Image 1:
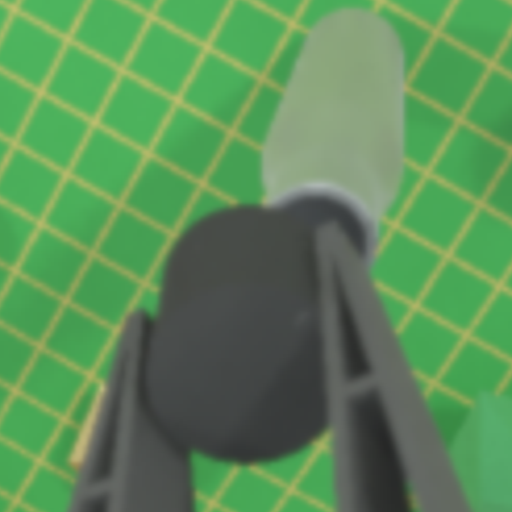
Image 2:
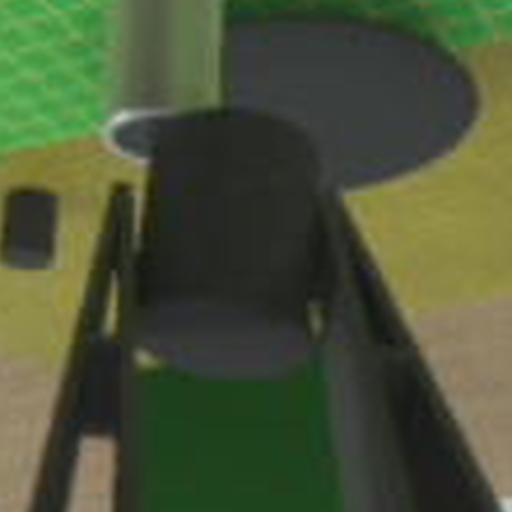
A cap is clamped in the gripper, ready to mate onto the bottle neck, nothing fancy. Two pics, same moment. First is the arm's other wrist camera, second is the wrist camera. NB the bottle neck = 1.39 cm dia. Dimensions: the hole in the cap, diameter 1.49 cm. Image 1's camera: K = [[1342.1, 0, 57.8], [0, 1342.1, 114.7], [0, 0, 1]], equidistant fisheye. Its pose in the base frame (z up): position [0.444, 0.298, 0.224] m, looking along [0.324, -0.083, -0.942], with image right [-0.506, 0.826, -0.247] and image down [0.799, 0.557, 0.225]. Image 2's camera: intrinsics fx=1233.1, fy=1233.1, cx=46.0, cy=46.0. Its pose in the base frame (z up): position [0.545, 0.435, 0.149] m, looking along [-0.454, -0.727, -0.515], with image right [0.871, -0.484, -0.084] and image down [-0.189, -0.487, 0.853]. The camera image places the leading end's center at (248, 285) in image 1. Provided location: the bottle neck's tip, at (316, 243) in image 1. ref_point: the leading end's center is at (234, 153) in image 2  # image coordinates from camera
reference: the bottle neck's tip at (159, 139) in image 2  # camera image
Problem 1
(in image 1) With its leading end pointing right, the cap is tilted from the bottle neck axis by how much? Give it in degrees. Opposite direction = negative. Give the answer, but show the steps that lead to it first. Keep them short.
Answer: Leading end at (248, 285)
20 mm back along its center line: (247, 362)
If it were straight, that would be at (225, 355)
The difference has a component of 23.6 px right
At about 10.12 px/mm, that's 23.6 / 10.12 = 2.3 mm
Its tail end leans asin(2.3 / 20) = 7° that way, so its leading end points left
Answer: -7
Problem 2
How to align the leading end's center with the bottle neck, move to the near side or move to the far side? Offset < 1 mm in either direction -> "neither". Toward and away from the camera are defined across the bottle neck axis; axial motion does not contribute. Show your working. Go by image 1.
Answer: Image 1: leading end at (248, 285), bottle neck at (316, 243)
Image 2: leading end at (234, 153), bottle neck at (159, 139)
Let g be the gap along the axis, d the offset away from image 1's camera, and s the offset to the right in image 1
s ≈ -6.1 mm
In image 1 it looks 6.1 mm out along the axis: 0.32 g + 0.94 d + 0.06 s = 6.1
In image 2 it looks 1.2 mm out along the axis: 0.89 g - 0.33 d - 0.32 s = 1.2
Solving: g = 1.5 mm, d = 6.4 mm
Answer: Near side
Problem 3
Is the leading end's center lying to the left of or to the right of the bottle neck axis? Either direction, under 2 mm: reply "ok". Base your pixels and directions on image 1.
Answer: Left
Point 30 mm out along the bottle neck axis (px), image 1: (294, 348)
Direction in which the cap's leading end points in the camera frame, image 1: [0.14, -0.26, 0.96]
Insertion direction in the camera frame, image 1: [0.25, -0.23, 0.94]
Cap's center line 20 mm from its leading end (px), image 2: (220, 311)
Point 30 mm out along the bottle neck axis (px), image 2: (149, 392)
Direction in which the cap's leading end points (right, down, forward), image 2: [0.16, -0.80, 0.58]
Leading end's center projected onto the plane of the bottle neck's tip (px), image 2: (234, 141)
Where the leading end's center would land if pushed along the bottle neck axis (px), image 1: (250, 280)
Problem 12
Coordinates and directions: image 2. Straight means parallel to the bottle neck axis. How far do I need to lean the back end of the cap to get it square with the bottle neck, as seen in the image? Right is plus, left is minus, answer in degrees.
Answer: 4°
